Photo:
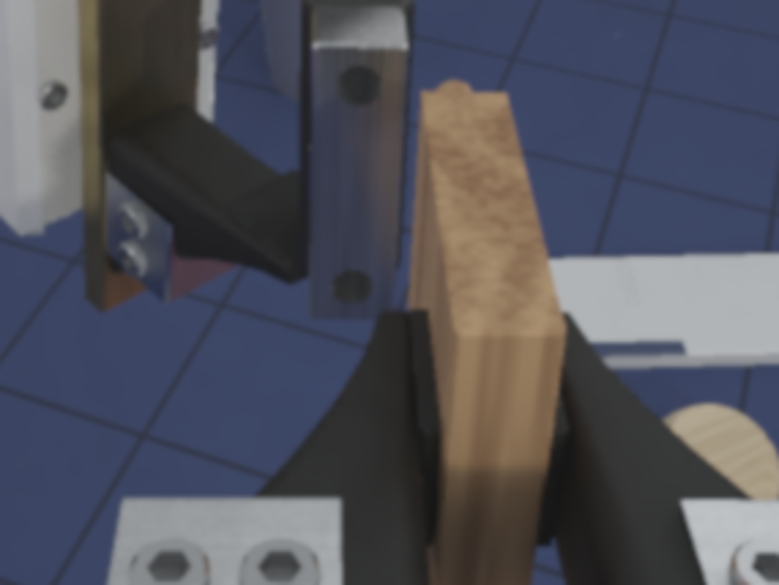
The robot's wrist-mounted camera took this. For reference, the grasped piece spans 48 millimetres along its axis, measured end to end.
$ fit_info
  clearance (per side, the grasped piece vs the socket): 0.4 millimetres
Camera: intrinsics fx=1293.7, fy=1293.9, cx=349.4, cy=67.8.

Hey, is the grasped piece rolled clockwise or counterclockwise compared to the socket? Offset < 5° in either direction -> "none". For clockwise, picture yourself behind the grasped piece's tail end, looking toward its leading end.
none

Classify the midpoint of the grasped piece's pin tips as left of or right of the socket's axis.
right

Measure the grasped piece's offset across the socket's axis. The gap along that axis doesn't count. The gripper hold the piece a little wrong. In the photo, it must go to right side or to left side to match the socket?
Left side

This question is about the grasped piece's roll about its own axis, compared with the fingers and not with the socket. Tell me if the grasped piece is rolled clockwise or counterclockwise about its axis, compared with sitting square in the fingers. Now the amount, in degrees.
0°

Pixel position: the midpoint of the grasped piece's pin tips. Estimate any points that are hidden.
(444, 201)

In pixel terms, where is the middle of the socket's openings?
(355, 191)

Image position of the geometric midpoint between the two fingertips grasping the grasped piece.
(469, 365)

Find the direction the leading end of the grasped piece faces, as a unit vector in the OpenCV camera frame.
[-0.02, -0.48, 0.88]

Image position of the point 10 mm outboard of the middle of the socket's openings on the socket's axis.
(357, 240)

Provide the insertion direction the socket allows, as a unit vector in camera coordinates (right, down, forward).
[-0.02, -0.48, 0.88]

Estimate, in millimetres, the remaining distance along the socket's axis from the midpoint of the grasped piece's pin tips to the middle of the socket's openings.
2.4 mm

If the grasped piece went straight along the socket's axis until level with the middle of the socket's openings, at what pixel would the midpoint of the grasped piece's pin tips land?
(443, 190)
